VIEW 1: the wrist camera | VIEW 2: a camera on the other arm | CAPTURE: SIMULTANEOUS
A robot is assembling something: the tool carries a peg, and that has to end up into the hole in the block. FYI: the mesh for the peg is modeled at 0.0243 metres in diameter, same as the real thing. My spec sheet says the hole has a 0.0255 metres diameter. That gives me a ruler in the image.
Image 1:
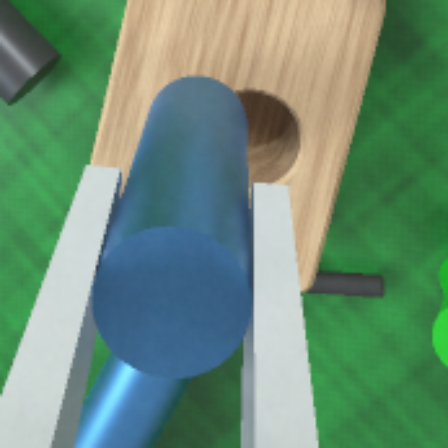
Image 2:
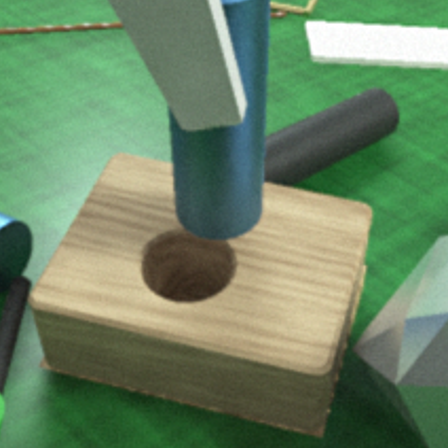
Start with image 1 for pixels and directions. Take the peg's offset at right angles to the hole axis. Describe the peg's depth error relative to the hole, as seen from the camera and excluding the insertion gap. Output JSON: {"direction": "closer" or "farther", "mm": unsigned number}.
{"direction": "closer", "mm": 6.8}

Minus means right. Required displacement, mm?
-13.8 mm

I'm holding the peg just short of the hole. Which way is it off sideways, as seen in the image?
Left.

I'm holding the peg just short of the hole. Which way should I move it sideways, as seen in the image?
Right.
